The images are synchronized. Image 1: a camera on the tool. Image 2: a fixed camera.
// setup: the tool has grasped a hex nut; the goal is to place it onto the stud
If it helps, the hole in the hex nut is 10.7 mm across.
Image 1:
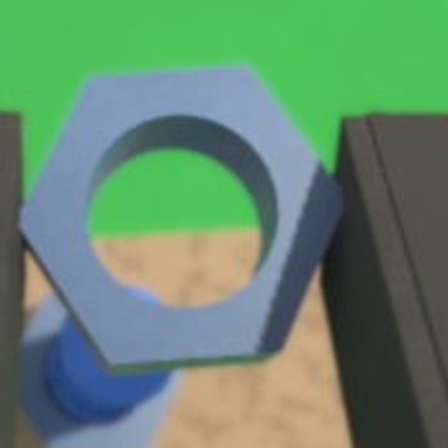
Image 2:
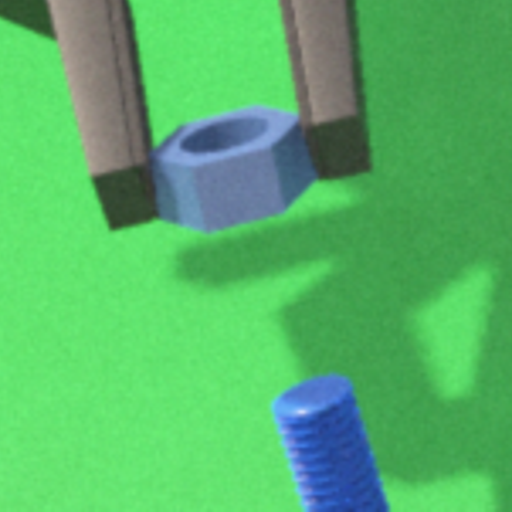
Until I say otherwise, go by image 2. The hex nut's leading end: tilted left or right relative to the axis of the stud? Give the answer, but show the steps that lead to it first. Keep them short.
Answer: Leading end at (240, 202)
10 mm back along its center line: (221, 123)
If it were straight, that would be at (215, 125)
The difference has a component of 6.1 px right
At about 8.8 px/mm, that's 6.1 / 8.8 = 0.7 mm
Its rear end leans asin(0.7 / 10) = 4° that way, so its leading end points left
Final answer: Left
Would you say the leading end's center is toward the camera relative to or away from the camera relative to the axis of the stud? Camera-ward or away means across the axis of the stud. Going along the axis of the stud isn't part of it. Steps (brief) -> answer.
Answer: Leading end at (240, 202), stud at (310, 393)
Gap along the axis ≈ 27.1 mm
Pushed straight on, it lands at (305, 408)
Its miss has a component of 12.1 px toward the camera
Scale that way ≈ 3.11 px/mm
Offset = 12.1 / 3.11 = 3.9 mm
Final answer: Toward
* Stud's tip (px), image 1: (120, 344)
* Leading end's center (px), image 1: (173, 235)
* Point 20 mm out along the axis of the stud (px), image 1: (148, 314)
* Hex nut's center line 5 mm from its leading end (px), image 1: (178, 220)
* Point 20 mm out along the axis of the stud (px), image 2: (263, 242)
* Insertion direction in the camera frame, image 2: [0.23, 0.94, 0.25]
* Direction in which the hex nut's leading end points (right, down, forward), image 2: [0.17, 0.96, 0.24]
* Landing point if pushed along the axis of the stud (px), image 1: (130, 294)
